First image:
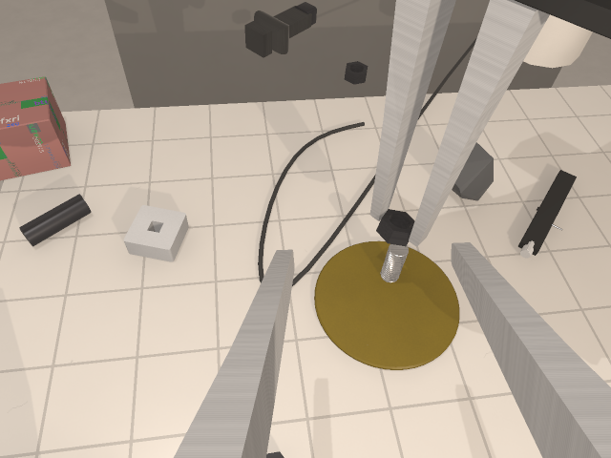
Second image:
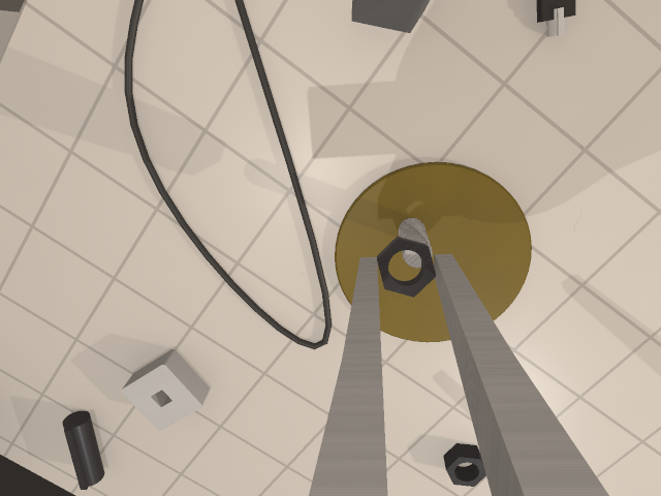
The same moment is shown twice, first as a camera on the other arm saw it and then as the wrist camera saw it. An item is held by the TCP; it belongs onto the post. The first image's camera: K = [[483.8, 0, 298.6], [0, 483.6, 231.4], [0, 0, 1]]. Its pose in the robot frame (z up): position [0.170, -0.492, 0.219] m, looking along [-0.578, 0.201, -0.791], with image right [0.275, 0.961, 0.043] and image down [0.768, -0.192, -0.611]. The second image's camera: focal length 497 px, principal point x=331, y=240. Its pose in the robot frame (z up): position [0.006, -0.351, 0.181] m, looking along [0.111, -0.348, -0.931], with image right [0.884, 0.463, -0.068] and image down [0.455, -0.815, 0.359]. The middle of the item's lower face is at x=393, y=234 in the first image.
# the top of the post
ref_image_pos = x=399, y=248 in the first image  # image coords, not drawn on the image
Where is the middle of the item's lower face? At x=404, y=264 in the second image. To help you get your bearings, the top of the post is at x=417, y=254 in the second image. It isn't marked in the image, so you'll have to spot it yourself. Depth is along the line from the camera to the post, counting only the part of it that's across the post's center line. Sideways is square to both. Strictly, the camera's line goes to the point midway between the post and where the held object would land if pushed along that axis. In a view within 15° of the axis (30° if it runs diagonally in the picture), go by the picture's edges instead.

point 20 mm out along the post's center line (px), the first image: x=408, y=222
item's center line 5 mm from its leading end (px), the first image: x=397, y=226
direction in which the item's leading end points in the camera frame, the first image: [-0.23, 0.73, 0.64]
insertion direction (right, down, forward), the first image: [-0.04, 0.61, 0.79]
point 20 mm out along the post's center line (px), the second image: x=424, y=281
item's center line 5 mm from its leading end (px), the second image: x=405, y=266
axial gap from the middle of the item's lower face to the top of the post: 7.0 mm
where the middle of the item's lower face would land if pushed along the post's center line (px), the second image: x=402, y=255
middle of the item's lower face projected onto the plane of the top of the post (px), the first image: x=390, y=242
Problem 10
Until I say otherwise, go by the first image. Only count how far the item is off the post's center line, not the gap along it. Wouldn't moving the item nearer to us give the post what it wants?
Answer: Yes
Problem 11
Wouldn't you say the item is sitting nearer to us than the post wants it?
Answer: No
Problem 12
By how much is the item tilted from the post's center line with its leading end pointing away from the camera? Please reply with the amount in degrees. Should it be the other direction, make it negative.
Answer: -14
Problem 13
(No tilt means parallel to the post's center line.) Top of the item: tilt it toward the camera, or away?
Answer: Toward
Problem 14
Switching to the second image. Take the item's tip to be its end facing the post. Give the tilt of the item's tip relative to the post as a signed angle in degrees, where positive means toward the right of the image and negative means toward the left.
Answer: -4°
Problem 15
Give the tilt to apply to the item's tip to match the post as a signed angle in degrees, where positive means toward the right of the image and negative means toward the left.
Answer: +4°
